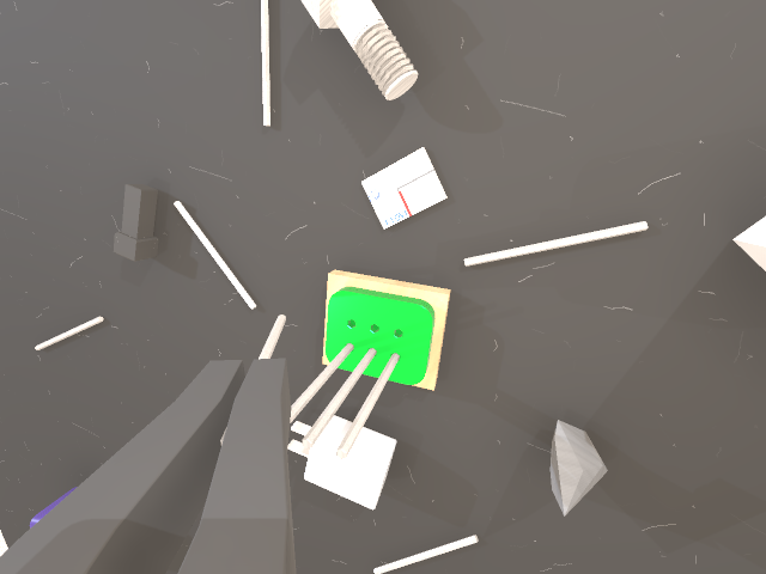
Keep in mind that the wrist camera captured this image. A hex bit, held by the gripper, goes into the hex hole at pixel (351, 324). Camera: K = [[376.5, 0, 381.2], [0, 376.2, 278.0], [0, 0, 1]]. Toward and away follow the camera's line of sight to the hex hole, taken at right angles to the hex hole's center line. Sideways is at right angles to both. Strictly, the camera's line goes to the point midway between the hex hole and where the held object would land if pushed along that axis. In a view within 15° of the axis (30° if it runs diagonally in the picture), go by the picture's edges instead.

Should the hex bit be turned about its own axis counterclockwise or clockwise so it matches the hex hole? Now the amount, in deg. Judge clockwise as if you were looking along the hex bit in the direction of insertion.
Can't tell exactly from this view: probably between 20° clockwise and 20° counterclockwise. A closer look or another angle would help.
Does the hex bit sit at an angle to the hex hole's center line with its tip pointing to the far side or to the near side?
Far side
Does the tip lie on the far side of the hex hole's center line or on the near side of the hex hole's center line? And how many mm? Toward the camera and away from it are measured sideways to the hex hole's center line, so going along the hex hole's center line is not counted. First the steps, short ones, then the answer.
Tip at (282, 317), hex hole at (351, 324)
Gap along the axis ≈ 21.0 mm
Pushed straight in, it lands at (305, 303)
Its miss has a component of 23.4 px to the far side
Scale that way ≈ 1.86 px/mm
Offset = 23.4 / 1.86 = 12.6 mm
Final answer: 12.6 mm to the far side
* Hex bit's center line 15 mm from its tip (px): (274, 335)
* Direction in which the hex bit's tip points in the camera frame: [-0.06, -0.34, 0.94]
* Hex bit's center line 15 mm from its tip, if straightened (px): (261, 330)
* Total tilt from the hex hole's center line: 20°
